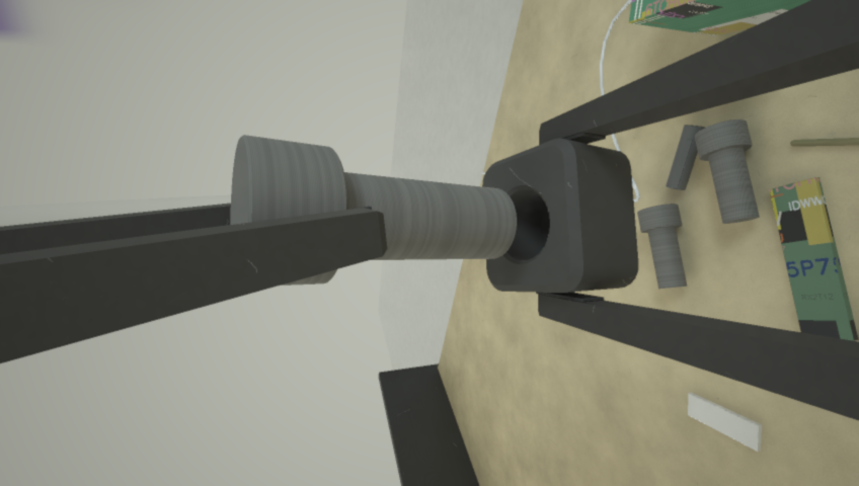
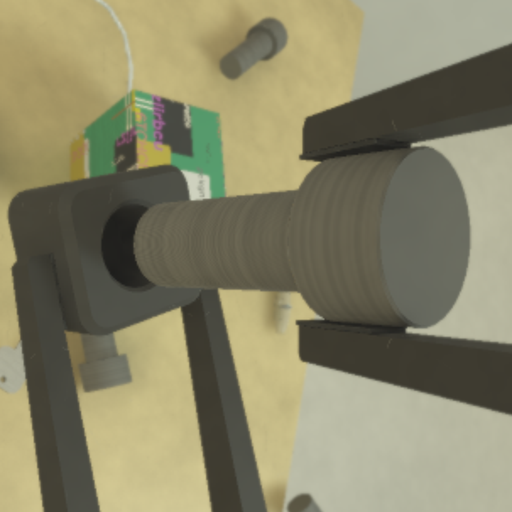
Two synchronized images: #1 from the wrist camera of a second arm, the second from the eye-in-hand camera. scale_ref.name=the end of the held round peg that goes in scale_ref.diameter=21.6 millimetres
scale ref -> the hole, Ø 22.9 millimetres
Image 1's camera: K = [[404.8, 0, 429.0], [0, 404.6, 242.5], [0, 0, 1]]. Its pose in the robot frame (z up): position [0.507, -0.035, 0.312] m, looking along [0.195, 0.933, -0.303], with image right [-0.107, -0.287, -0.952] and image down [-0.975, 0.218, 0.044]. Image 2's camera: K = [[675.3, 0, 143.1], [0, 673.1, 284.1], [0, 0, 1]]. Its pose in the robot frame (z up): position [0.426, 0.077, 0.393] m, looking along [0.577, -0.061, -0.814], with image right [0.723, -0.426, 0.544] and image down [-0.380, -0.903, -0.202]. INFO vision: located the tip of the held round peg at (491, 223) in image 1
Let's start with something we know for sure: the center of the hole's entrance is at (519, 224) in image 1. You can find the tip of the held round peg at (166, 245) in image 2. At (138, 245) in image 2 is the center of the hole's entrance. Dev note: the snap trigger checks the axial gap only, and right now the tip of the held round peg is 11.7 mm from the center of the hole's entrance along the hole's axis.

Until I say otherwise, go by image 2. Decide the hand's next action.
It's lined up and straight, so slide it straight in.
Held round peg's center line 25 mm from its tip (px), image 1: (421, 220)
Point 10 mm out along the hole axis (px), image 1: (495, 223)
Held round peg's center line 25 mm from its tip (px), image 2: (238, 243)
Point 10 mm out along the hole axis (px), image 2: (162, 245)
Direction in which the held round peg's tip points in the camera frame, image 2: [-0.63, -0.03, 0.77]
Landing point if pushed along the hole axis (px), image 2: (138, 245)
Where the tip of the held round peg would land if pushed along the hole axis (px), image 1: (519, 224)
